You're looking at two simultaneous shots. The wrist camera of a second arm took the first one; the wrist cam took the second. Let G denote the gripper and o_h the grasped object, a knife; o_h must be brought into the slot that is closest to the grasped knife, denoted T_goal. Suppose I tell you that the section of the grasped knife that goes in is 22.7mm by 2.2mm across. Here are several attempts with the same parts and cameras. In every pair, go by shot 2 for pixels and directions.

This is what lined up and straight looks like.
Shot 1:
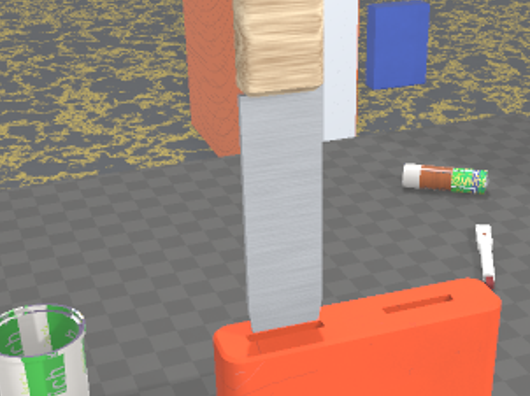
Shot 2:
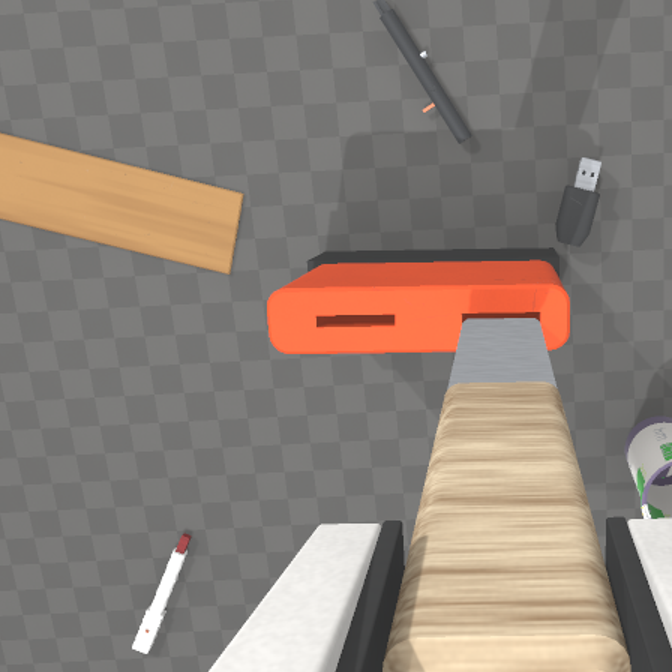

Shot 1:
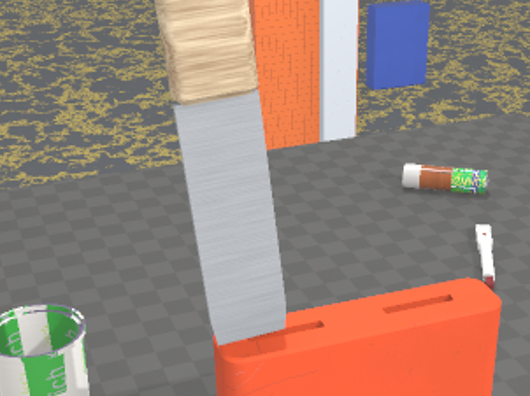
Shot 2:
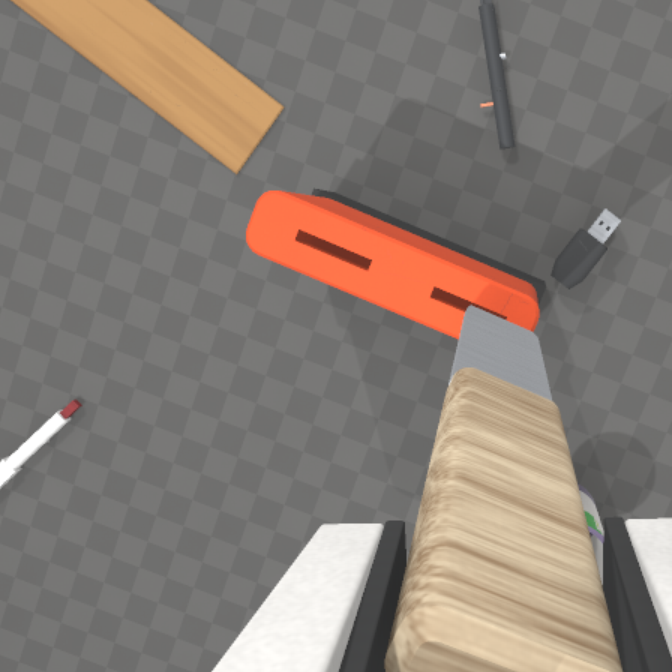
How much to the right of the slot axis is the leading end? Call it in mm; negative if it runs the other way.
+10
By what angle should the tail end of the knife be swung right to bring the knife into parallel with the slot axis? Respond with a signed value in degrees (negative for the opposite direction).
-2
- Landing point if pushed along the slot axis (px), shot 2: (501, 319)
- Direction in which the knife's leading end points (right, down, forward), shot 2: [-0.01, -0.21, 0.98]

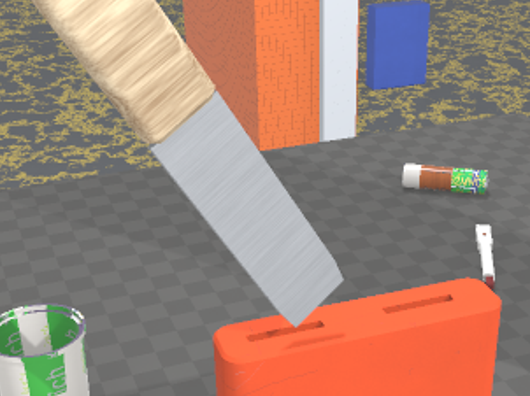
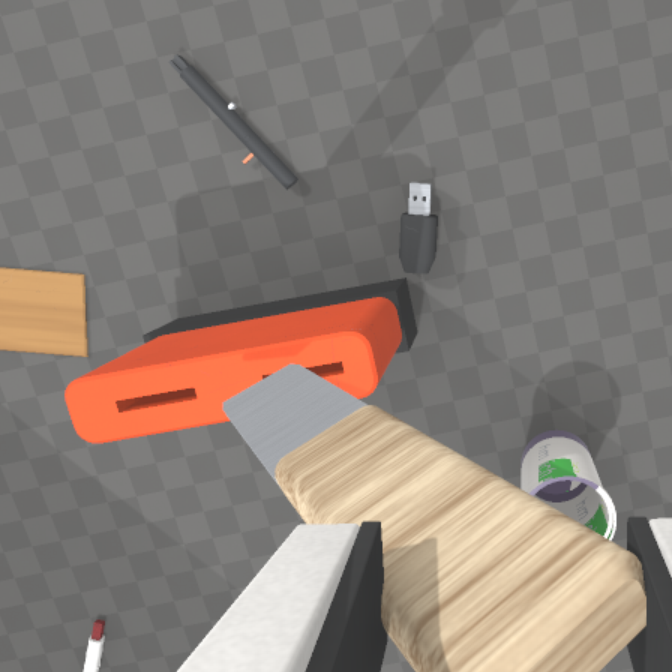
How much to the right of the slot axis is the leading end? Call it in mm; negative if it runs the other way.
-10
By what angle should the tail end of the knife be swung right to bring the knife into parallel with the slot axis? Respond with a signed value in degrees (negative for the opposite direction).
-30
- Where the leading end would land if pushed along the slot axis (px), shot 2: (268, 374)
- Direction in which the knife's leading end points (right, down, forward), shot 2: [-0.50, -0.08, 0.86]

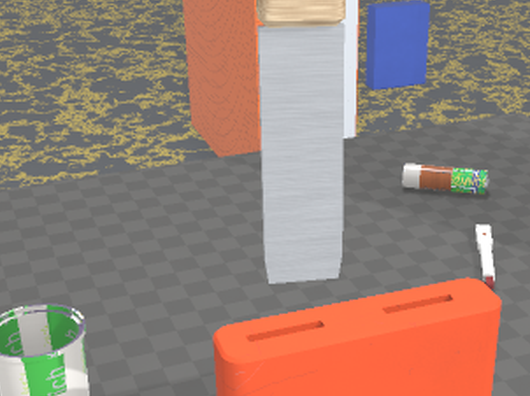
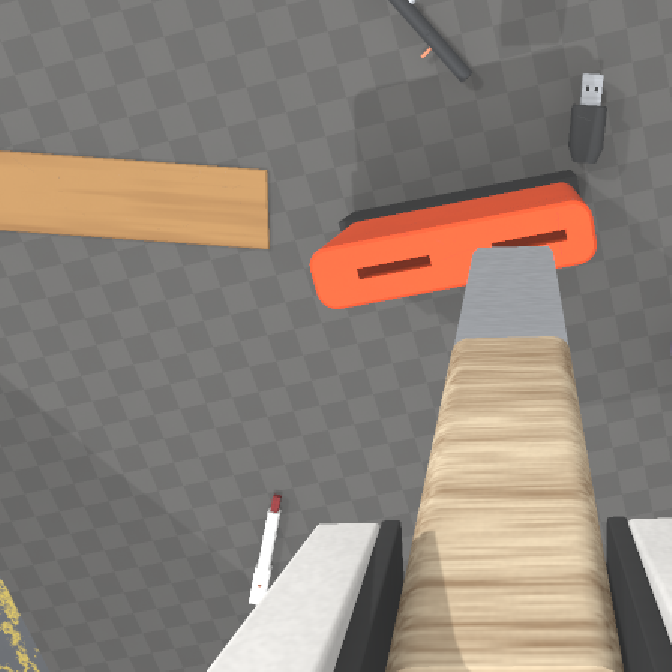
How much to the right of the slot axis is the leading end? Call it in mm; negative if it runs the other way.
-5
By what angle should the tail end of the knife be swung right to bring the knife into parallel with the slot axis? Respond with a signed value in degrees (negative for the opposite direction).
+1
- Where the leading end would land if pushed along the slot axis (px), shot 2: (512, 236)
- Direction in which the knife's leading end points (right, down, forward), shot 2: [0.02, -0.37, 0.93]

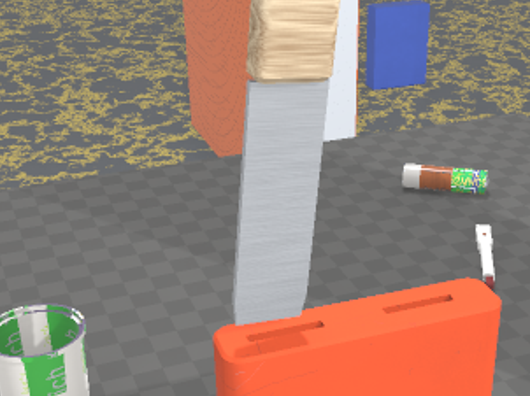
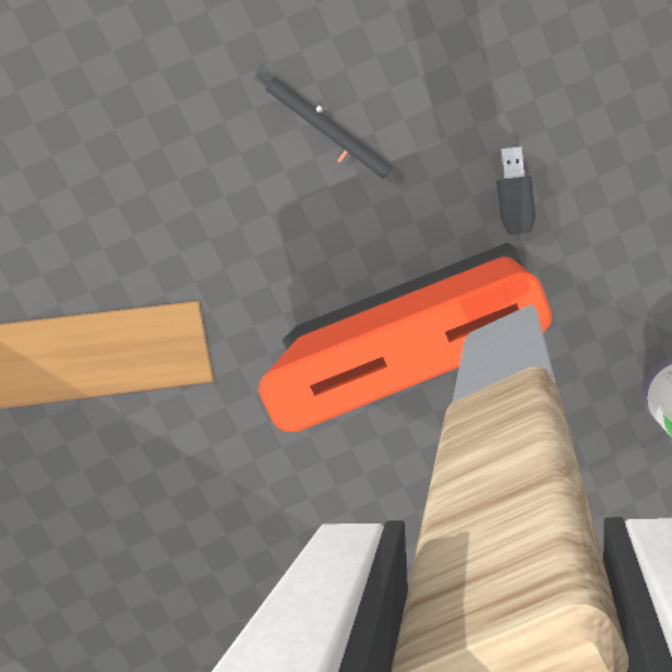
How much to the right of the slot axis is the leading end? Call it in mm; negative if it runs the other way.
+5
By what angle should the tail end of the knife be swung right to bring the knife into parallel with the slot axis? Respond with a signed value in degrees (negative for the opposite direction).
+6
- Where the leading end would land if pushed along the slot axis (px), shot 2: (499, 317)
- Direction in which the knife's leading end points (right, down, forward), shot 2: [-0.01, -0.21, 0.98]

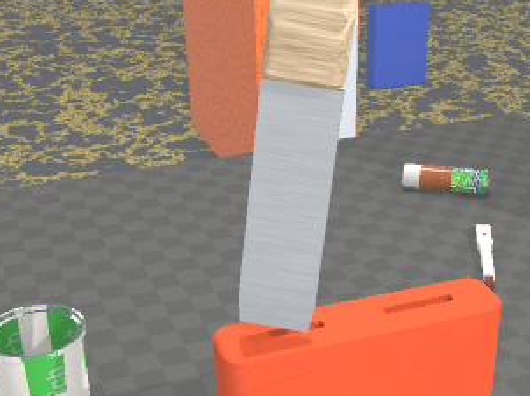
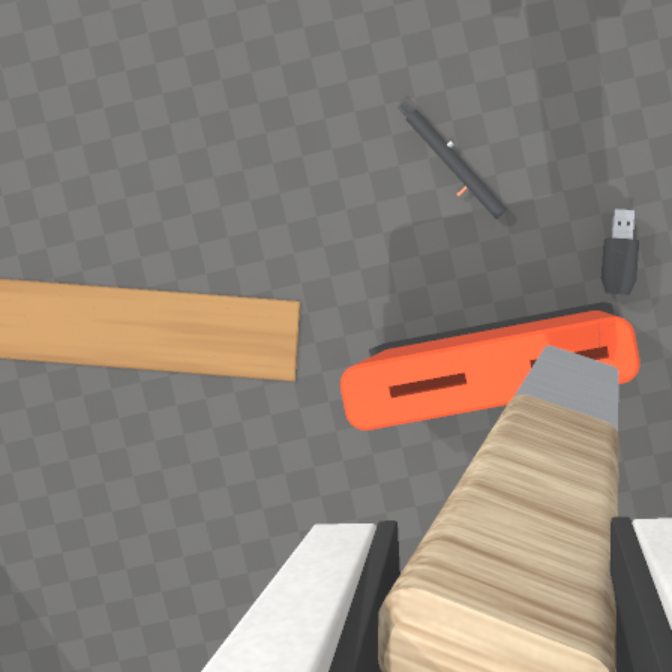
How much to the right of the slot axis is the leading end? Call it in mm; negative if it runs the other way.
+4
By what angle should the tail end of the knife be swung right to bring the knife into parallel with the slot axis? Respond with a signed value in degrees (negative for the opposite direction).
+8
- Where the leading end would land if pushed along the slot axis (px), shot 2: (581, 356)
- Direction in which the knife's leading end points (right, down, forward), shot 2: [0.17, -0.13, 0.98]
